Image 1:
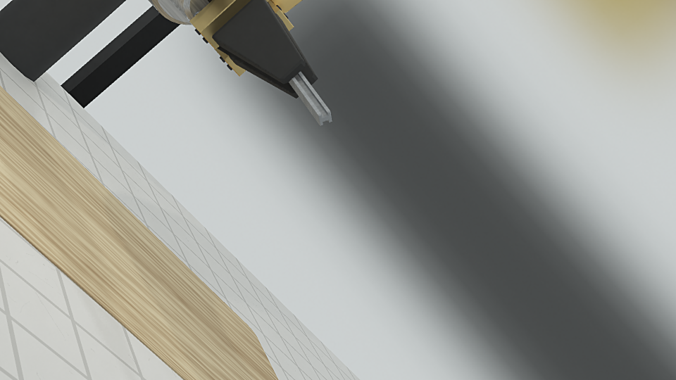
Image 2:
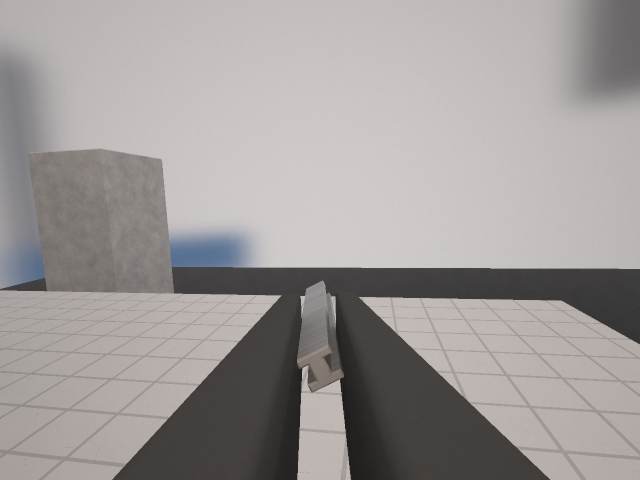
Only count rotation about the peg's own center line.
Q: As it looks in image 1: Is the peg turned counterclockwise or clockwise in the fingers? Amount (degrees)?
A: 24.9 degrees clockwise
